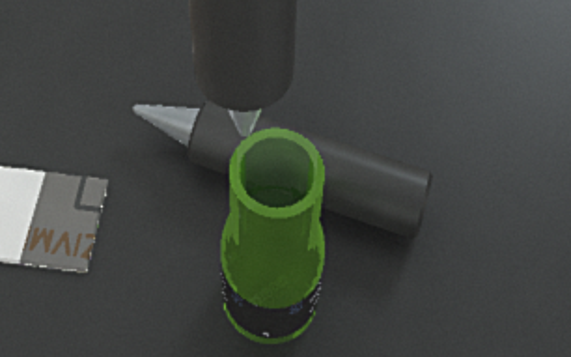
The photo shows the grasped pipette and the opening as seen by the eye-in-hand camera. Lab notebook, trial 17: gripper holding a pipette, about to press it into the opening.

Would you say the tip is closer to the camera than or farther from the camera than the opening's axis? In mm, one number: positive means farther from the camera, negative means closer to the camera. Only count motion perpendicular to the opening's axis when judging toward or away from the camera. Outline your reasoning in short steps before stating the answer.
Tip at [245, 131], opening at [276, 171]
Gap along the axis ≈ 15.6 mm
Pushed straight in, it lands at [245, 173]
Its miss has a component of 3.1 px closer to the camera
Scale that way ≈ 4.86 px/mm
Offset = 3.1 / 4.86 = 0.6 mm
Final answer: -0.6

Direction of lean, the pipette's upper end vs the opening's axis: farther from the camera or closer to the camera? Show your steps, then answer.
Tip at [245, 131]
30 mm back along its center line: [243, 28]
If it were straight, that would be at [245, 34]
The difference has a component of 5.7 px farther from the camera
At about 5.23 px/mm, that's 5.7 / 5.23 = 1.1 mm
Its upper end leans asin(1.1 / 30) = 2° that way, so its tip points closer to the camera
Final answer: Farther
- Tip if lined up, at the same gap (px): [279, 129]
